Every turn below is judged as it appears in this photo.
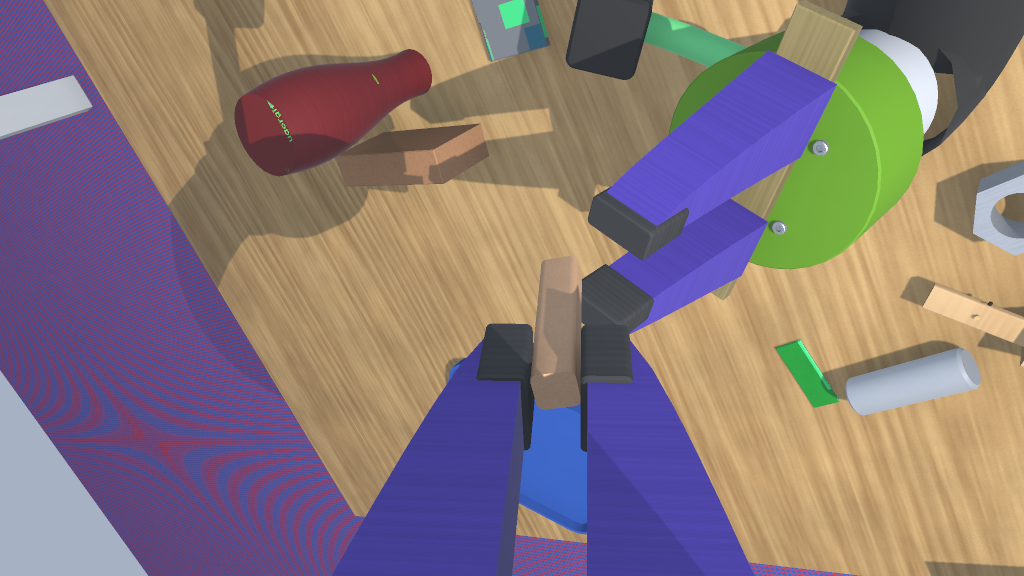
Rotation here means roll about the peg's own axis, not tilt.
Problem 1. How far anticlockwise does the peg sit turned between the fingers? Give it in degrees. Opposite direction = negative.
10
